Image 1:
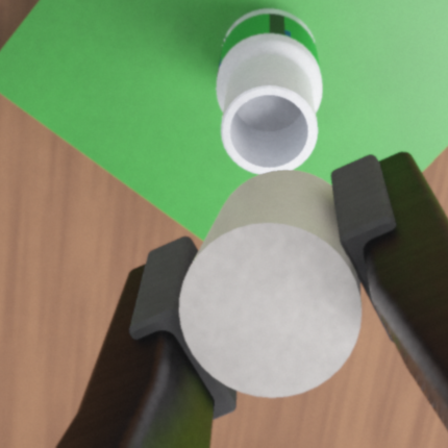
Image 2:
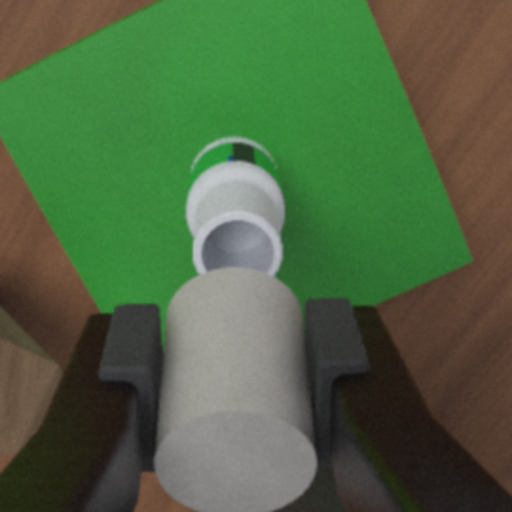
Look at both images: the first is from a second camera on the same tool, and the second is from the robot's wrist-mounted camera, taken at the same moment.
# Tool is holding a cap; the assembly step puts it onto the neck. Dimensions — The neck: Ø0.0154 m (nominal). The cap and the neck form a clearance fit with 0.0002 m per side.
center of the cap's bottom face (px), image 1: (286, 239)
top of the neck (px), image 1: (269, 131)
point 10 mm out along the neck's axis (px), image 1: (269, 156)
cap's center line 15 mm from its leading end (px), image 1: (278, 275)
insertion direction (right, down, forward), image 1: [-0.03, -0.37, 0.93]
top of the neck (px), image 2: (237, 254)
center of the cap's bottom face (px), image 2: (234, 321)
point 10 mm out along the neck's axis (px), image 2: (238, 277)
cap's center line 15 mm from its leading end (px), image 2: (234, 396)
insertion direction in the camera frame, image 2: [-0.03, -0.37, 0.93]
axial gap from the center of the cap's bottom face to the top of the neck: 32 mm
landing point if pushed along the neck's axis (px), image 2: (231, 236)
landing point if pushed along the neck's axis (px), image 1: (283, 146)
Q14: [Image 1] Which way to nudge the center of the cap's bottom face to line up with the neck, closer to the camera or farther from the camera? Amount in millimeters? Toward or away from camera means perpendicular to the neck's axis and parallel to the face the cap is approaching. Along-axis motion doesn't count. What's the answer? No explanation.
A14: 3 mm closer
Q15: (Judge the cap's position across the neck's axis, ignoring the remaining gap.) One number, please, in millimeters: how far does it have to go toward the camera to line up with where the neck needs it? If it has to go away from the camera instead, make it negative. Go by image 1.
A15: +3 mm
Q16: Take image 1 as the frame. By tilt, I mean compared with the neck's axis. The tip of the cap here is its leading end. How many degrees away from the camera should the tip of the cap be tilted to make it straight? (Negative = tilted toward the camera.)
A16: -12°
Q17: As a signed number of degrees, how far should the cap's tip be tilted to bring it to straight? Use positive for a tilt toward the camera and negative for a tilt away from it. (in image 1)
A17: +12°
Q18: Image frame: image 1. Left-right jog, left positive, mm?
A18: 2 mm
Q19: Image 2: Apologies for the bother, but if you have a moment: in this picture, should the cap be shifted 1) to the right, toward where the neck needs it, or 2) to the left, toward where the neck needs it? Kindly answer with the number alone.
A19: 1
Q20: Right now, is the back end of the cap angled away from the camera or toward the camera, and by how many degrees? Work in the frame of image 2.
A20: Away from the camera, 13 degrees
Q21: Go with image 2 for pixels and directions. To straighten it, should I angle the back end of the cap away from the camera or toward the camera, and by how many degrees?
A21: Toward the camera, 13 degrees
